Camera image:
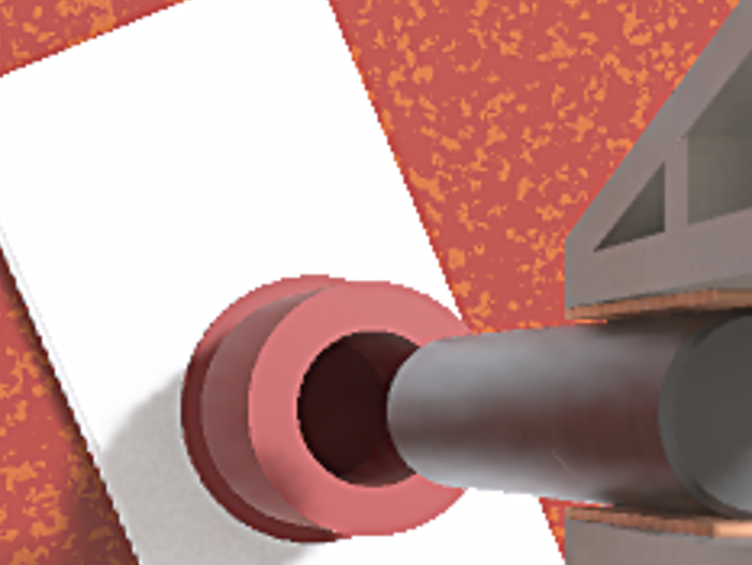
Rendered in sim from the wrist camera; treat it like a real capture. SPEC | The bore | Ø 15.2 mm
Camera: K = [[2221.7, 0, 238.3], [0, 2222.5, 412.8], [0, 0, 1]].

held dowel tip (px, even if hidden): (458, 411)
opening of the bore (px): (373, 408)
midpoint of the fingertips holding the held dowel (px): (648, 413)
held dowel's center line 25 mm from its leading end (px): (560, 412)
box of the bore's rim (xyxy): [297, 330, 448, 487]
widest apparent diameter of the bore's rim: 157 px
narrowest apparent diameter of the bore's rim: 151 px
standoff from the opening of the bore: 26.7 mm
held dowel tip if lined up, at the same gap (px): (457, 408)
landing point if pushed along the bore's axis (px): (374, 411)
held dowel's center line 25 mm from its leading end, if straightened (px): (560, 411)
